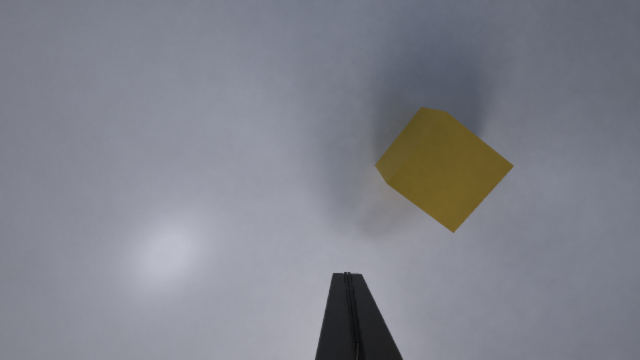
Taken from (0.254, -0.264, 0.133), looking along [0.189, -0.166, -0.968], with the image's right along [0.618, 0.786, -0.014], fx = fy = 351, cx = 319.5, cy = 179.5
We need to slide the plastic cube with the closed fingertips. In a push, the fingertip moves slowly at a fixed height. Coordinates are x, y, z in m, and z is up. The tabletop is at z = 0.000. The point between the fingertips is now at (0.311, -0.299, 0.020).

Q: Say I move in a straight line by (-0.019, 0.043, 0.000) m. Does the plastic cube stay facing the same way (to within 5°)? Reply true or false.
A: false

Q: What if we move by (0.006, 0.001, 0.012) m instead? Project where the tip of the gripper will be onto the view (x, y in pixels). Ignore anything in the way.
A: (363, 311)

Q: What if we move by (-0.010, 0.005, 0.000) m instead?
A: (341, 251)

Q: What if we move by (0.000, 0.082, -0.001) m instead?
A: (549, 139)
